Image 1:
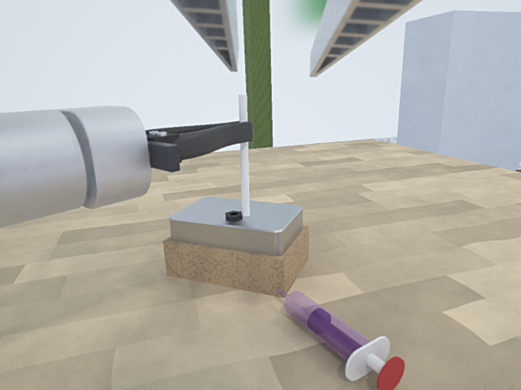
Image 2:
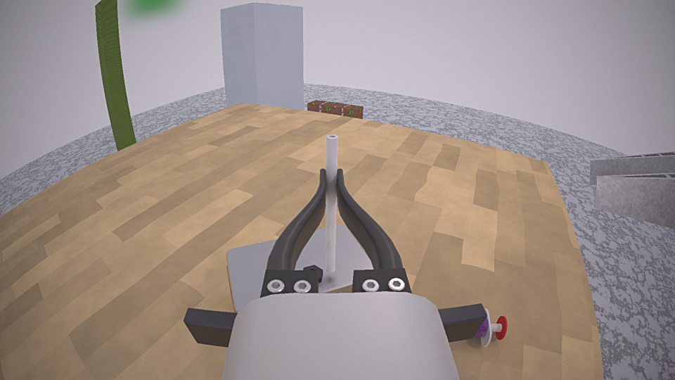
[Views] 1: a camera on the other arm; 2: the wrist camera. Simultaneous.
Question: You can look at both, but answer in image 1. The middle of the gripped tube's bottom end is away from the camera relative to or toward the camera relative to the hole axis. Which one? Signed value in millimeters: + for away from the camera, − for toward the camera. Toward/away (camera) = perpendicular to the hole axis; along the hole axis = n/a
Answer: -7.7
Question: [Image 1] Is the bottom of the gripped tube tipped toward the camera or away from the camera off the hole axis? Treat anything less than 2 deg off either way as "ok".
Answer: ok
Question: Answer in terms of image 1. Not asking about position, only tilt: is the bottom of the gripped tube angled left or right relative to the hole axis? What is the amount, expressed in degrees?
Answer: left, 1.0 deg
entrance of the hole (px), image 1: x=233, y=213
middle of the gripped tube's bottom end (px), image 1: x=246, y=214
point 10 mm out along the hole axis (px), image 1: x=233, y=201
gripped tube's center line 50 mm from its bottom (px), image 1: x=244, y=152
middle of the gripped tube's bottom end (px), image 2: x=330, y=269
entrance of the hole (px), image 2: x=312, y=272
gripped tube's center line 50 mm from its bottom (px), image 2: x=331, y=206
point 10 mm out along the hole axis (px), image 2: x=311, y=262
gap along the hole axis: 1.2 mm
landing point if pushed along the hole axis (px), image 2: x=330, y=270
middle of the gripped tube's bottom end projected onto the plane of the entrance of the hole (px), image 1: x=246, y=216
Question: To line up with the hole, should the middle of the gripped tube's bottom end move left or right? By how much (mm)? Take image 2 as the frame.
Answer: left, 12.3 mm
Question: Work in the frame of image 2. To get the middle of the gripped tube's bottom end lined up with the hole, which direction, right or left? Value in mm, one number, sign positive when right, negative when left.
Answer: -12.3
